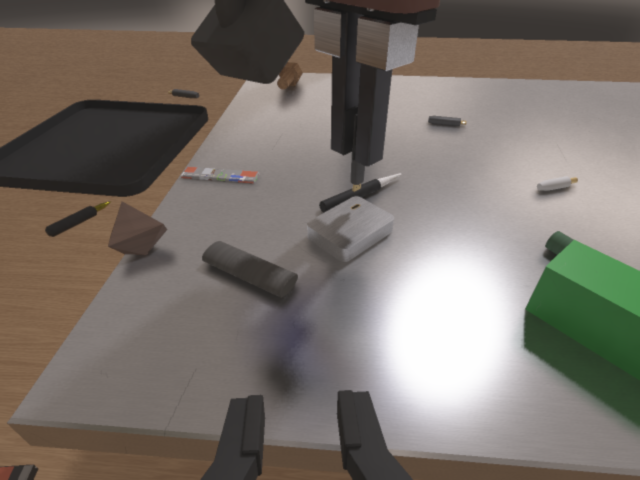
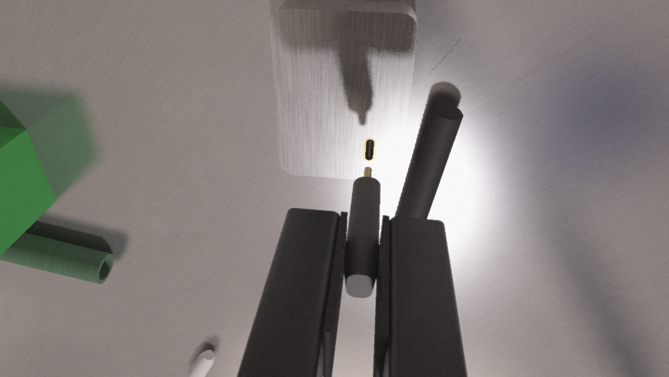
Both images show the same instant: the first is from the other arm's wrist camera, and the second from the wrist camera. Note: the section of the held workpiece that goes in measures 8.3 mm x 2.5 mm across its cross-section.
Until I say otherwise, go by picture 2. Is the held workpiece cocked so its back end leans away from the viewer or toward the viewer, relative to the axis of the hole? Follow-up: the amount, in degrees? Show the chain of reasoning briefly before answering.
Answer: Tip at (367, 176)
30 mm back along its center line: (362, 242)
If it were straight, that would be at (362, 242)
The difference has a component of 0.0 px away from the viewer
At about 2.79 px/mm, that's 0.0 / 2.79 = 0.0 mm
Its back end leans asin(0.0 / 30) = 0° that way
Answer: 0°
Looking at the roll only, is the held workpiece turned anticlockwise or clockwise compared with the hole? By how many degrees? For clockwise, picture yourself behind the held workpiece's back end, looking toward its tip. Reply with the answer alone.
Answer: 0°
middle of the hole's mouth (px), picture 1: (355, 206)
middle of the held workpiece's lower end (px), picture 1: (356, 189)
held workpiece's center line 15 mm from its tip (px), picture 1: (357, 172)
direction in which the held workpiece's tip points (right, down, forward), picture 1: [0.00, 0.77, 0.64]
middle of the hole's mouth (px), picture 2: (369, 149)
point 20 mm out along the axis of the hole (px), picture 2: (366, 183)
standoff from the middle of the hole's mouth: 16.7 mm
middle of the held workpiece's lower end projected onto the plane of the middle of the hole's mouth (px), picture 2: (369, 149)
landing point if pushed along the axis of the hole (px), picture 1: (355, 206)
